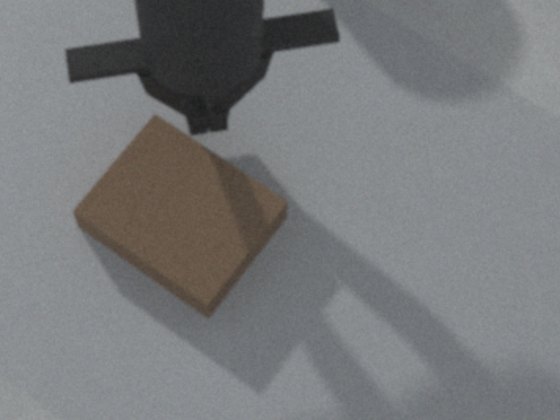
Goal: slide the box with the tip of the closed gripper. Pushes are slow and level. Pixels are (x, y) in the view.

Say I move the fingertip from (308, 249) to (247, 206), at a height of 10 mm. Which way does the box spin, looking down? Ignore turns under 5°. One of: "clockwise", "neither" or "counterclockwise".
counterclockwise
